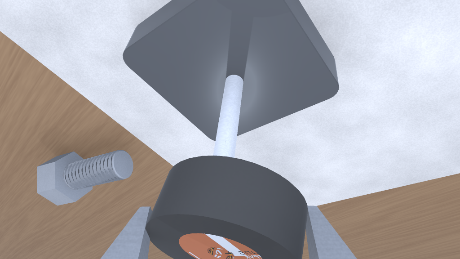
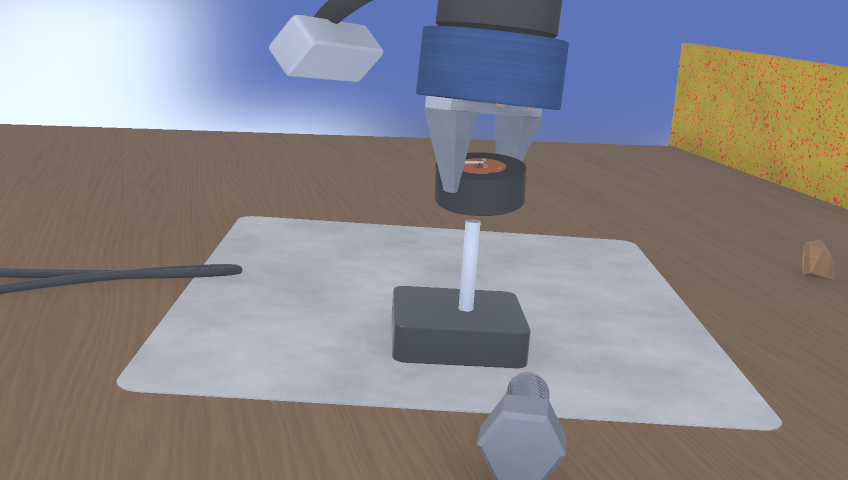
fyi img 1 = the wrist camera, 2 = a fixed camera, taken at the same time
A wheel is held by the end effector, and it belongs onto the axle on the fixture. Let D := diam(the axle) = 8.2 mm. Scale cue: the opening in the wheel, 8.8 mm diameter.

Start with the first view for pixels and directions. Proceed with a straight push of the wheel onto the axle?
Not yet. Swing the wheel's tail end 8° right and 2° closer to the camera, pivoting on its leading end. Move the wheel 0.0062 m left and 0.0010 m farther from the camera. Then slide it straight on.
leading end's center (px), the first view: (236, 197)
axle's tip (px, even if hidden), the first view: (221, 172)
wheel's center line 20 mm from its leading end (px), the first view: (220, 253)
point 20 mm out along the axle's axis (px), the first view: (214, 222)
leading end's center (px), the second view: (479, 200)
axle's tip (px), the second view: (473, 221)
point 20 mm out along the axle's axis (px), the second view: (475, 185)
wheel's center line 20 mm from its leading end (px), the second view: (480, 166)
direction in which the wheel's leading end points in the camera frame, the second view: [-0.01, 0.93, 0.37]
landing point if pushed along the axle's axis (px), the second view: (478, 219)
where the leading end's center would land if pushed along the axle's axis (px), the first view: (238, 172)

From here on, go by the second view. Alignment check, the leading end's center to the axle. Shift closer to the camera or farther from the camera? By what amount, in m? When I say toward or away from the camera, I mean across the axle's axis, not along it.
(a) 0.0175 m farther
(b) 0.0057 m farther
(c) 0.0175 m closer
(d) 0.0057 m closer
d

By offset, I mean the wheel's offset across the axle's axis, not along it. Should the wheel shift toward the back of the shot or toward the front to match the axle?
Toward the front
